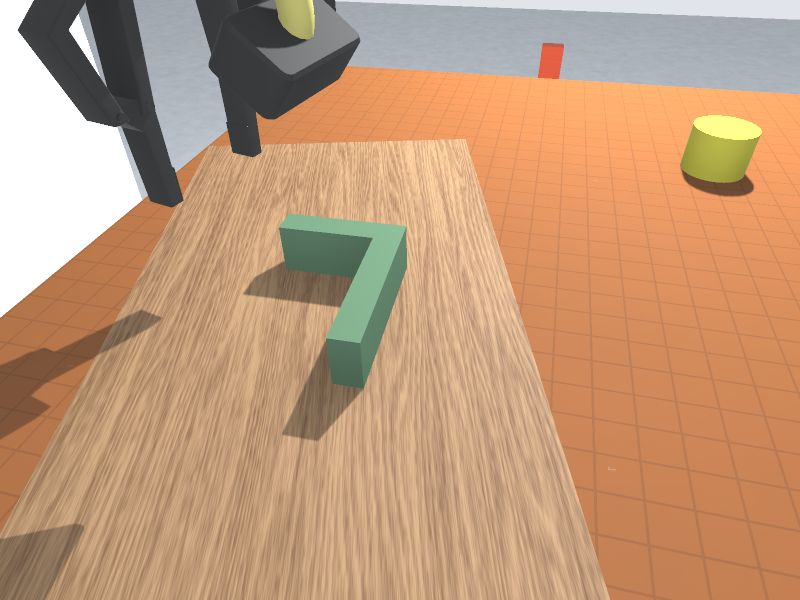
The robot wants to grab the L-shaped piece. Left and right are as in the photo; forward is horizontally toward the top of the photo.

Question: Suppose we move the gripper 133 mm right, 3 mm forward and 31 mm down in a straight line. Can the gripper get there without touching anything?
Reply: Yes
